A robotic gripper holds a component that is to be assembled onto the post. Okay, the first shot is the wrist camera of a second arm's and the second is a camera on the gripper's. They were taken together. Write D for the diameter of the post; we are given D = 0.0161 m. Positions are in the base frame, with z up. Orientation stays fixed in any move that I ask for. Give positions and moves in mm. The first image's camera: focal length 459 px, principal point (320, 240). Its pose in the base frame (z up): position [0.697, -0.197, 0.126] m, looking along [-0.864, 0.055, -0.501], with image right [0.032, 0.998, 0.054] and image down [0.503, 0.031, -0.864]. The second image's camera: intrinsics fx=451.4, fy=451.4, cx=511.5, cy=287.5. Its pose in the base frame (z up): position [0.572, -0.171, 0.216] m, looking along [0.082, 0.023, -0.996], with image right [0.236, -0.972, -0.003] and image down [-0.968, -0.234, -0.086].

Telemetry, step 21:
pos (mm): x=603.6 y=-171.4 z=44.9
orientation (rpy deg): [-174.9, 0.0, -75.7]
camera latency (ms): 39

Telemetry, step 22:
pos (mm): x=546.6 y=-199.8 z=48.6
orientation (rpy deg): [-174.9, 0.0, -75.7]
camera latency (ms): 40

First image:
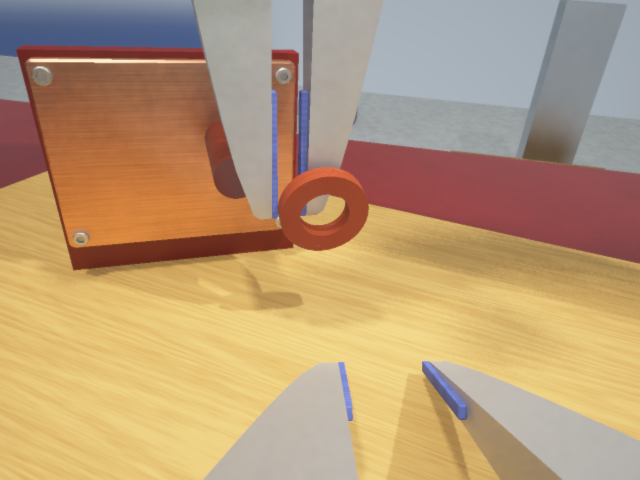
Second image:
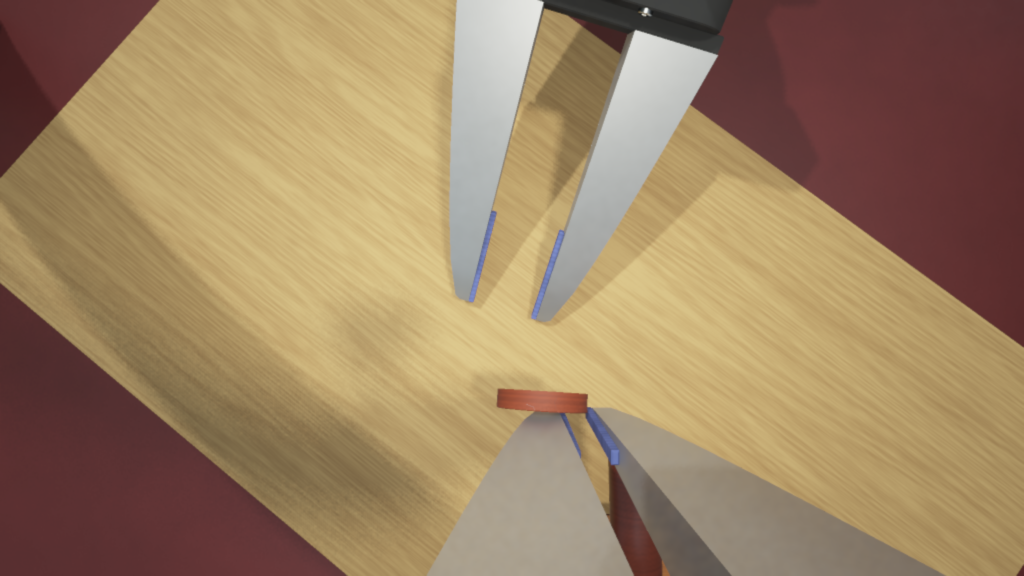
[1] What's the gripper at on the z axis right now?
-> 48.6
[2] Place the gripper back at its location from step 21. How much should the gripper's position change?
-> x=57.0 y=28.4 z=-3.7
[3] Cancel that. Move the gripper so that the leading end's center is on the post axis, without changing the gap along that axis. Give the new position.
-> x=553.8 y=-228.3 z=58.1
